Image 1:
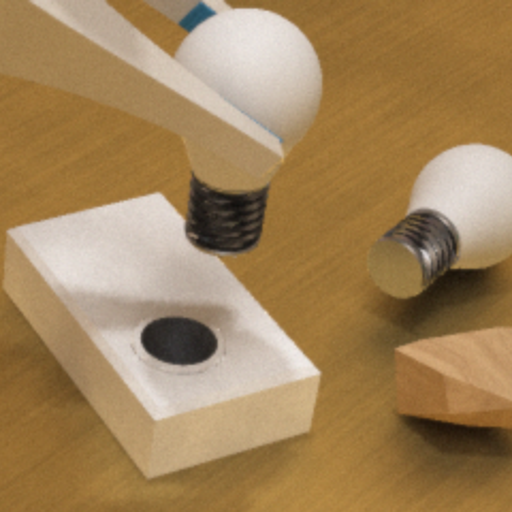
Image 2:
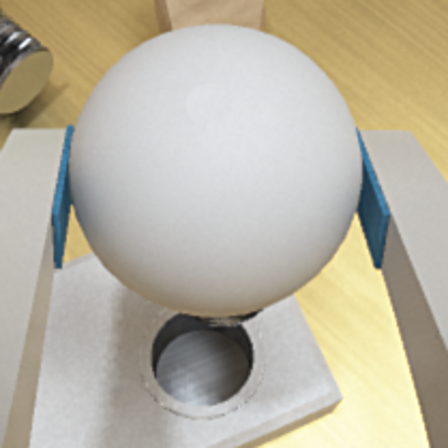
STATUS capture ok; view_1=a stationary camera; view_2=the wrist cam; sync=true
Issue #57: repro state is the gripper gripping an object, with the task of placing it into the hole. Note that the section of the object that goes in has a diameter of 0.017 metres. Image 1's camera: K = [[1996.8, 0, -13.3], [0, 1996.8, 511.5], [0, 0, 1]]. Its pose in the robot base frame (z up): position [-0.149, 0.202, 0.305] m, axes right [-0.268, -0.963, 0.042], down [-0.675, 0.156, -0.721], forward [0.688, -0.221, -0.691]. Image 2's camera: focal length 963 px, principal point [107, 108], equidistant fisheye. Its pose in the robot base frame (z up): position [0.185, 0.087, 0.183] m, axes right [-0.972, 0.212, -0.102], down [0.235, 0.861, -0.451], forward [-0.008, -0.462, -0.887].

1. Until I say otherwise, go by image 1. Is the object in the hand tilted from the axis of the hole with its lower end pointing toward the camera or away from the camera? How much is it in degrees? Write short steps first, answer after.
If it were straight, the object would be seen about 55° from end-on
It's seen about 57° from end-on
Its rear end leans 57 - 55 = 2° away from the camera, so its lower end points toward the camera
Answer: toward, 2 degrees
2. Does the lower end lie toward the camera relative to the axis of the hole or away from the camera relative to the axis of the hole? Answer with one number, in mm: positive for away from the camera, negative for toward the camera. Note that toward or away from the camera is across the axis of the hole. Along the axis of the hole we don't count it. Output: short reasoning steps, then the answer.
Image 1: lower end at [222, 236], hole at [178, 340]
Image 2: lower end at [223, 271], hole at [202, 356]
Let g be the gap along the axis, d the offset away from image 1's camera, and s the offset to the right in image 1
s ≈ 6.1 mm
In image 1 it looks 23.3 mm out along the axis: 0.78 g + 0.62 d - 0.01 s = 23.3
In image 2 it looks 3.5 mm across the axis (right is positive): -0.97 d + 0.23 s = 3.5
Solving: g = 31.7 mm, d = -2.2 mm
Answer: -2.2
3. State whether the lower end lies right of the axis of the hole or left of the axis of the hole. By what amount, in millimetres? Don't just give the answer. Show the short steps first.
Lower end at [222, 236], hole at [178, 340]
Gap along the axis ≈ 31.4 mm
Pushed straight in, it lands at [204, 350]
Its miss has a component of 27.1 px right
Scale that way ≈ 4.42 px/mm
Offset = 27.1 / 4.42 = 6.1 mm
Answer: right, 6.1 mm
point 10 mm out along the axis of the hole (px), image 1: [183, 305]
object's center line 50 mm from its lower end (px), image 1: [253, 26]
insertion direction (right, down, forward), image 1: [-0.04, 0.72, 0.69]
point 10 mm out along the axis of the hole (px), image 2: [201, 343]
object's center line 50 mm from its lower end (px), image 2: [210, 113]
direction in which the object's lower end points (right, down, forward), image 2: [0.13, 0.46, 0.88]
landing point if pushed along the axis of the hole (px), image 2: [221, 324]
